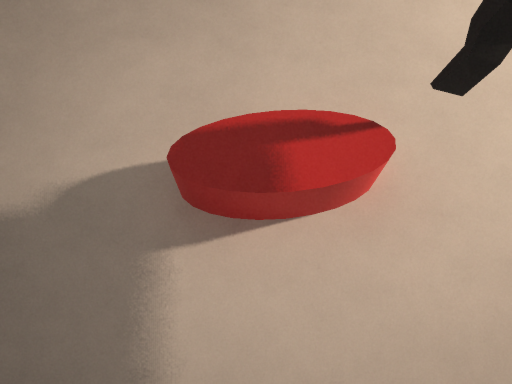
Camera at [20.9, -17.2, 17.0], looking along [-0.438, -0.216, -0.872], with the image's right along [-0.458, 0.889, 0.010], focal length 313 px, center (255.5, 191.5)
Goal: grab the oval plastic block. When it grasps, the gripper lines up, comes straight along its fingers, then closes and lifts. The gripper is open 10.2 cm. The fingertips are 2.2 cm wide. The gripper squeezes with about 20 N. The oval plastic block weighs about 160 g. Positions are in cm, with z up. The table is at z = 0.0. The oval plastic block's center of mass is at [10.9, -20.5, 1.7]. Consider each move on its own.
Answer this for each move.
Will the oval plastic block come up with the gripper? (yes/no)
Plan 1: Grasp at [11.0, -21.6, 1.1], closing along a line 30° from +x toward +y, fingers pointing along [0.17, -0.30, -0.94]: yes
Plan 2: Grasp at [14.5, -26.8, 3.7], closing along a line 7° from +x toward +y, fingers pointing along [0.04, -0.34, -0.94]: no
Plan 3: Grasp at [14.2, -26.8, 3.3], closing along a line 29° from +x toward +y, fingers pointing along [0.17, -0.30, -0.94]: no
